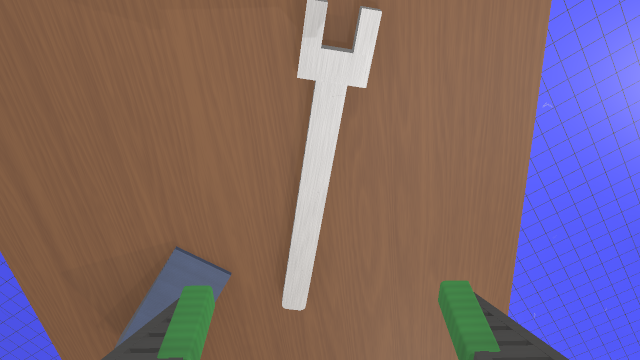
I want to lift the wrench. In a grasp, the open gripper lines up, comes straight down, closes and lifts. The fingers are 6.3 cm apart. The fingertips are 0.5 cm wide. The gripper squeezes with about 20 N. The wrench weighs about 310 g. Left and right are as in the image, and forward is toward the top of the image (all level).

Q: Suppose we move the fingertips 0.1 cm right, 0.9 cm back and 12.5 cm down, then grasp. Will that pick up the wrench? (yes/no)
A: no

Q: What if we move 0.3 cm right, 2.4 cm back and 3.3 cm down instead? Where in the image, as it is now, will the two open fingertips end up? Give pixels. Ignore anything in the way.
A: (247, 281) and (416, 278)

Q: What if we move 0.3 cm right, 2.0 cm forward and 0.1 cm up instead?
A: (217, 239) and (463, 234)
